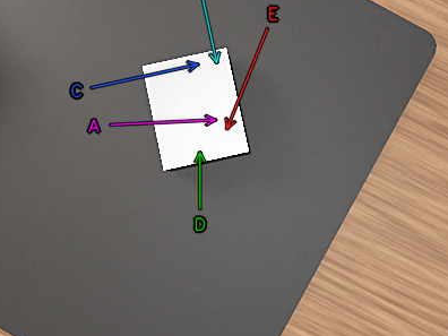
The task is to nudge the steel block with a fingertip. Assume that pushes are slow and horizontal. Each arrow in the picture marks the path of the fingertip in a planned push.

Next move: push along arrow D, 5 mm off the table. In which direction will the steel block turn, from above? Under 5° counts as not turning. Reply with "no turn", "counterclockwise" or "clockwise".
no turn
